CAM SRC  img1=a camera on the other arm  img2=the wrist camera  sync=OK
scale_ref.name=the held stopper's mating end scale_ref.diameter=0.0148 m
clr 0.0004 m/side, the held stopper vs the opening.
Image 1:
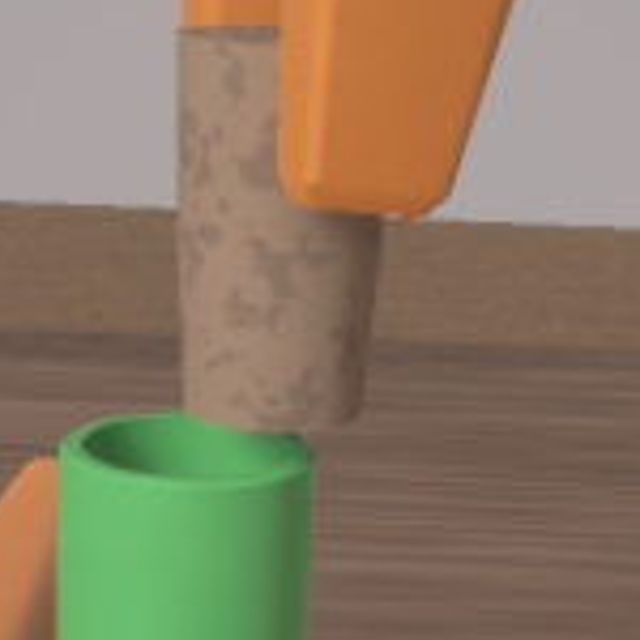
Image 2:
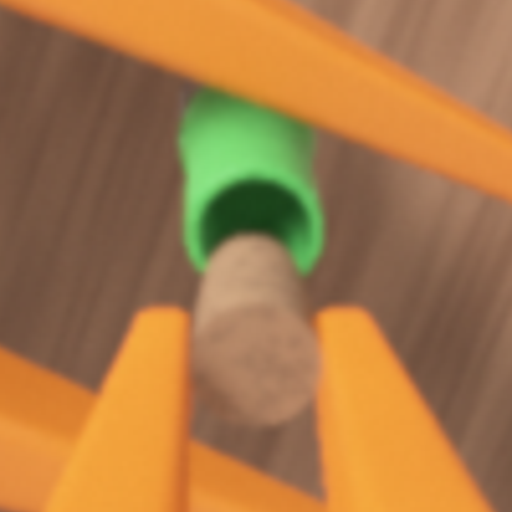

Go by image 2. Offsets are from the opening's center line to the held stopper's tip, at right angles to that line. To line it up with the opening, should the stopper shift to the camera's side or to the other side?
the camera's side
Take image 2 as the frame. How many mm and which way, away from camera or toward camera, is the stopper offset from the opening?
6.1 mm away from the camera.
